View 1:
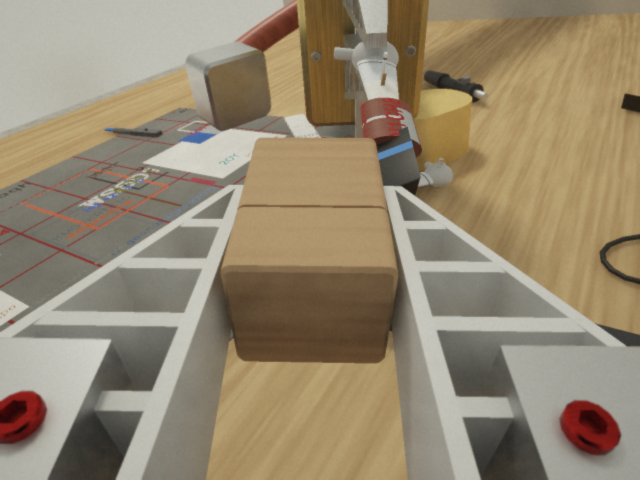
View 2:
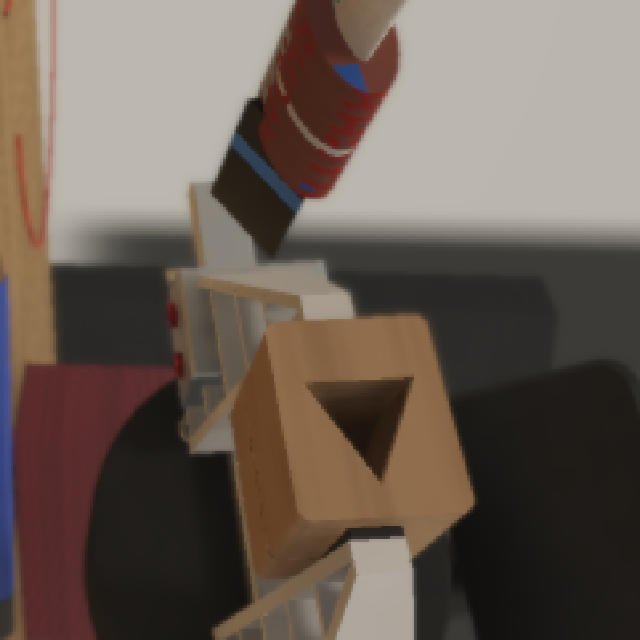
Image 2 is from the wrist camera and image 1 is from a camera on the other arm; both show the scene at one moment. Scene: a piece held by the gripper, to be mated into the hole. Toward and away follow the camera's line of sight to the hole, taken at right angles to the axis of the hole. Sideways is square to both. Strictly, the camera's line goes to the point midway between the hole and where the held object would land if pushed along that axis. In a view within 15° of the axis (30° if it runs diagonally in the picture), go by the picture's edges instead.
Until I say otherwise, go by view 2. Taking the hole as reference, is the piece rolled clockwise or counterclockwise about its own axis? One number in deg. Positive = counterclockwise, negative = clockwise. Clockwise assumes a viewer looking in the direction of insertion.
5
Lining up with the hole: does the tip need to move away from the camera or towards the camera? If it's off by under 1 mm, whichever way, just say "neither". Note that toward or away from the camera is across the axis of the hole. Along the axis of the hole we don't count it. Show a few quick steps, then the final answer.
View 2: tip at (258, 212), hole at (365, 412)
View 1: tip at (402, 195), hole at (315, 184)
Let g be the gap along the axis, d the offset away from view 2's camera, and s the offset to the right in view 2
s ≈ -19.9 mm
In view 2 it looks 9.6 mm out along the axis: 0.37 g + 0.92 d + 0.17 s = 9.6
In view 1 it looks -1.7 mm out along the axis: 0.55 g + 0.52 d + 0.66 s = -1.7
Solving: g = 12.0 mm, d = 9.3 mm
Final answer: towards
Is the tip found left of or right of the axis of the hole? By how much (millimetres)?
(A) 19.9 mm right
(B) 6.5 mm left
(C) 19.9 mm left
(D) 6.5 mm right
C
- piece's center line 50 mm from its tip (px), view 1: (382, 94)
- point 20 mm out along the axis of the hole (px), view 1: (317, 135)
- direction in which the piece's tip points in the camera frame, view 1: [-0.02, 0.68, -0.73]
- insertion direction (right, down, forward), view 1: [-0.02, 0.64, -0.77]
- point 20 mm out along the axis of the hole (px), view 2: (408, 352)
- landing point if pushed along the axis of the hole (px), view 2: (243, 254)
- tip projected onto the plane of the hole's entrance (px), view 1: (410, 229)
